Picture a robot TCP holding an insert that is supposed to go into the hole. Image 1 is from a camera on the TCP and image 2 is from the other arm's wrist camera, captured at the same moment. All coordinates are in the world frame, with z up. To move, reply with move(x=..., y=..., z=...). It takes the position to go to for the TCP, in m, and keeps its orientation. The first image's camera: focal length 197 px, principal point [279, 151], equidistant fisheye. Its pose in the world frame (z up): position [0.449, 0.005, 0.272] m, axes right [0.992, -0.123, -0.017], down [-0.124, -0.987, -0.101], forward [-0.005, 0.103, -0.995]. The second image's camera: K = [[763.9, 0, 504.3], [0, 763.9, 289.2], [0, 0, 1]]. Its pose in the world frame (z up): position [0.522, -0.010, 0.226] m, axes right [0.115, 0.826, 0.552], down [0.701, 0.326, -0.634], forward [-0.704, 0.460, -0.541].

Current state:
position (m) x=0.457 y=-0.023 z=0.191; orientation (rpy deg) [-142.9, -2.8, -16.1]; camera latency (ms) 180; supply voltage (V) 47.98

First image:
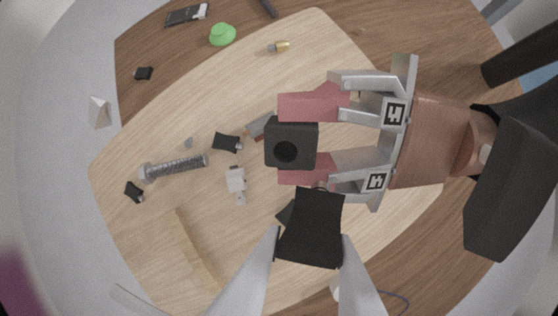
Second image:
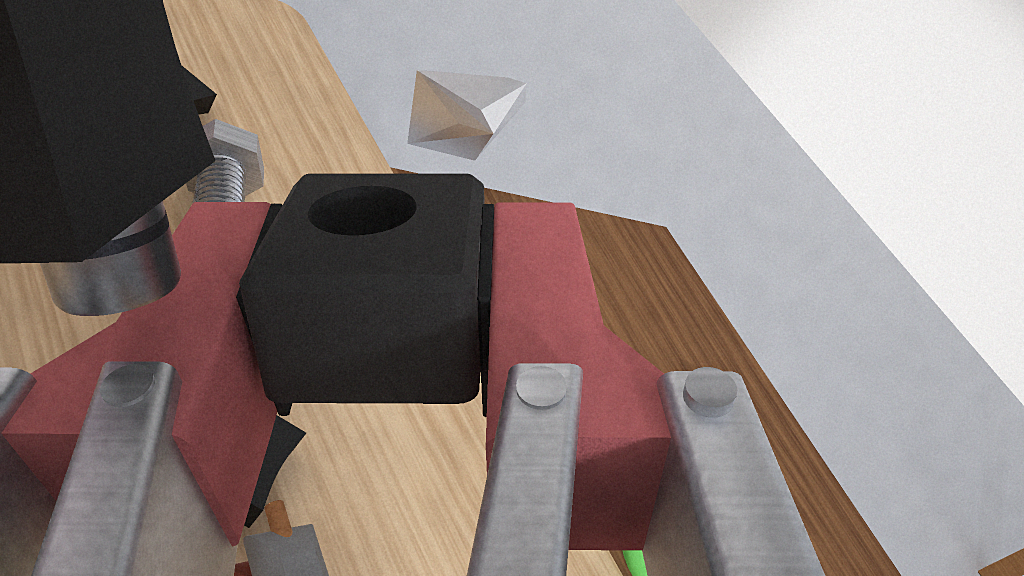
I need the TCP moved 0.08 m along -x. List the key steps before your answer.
Now at x=0.457 y=-0.023 z=0.191
Move by x=-0.080 y=0.000 z=0.000
x: 0.457 - 0.080 = 0.377
y: -0.023 + 0.000 = -0.023
z: 0.191 + 0.000 = 0.191
Final answer: move(x=0.377, y=-0.023, z=0.191)

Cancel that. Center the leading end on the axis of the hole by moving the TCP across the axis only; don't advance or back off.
move(x=0.440, y=-0.003, z=0.200)
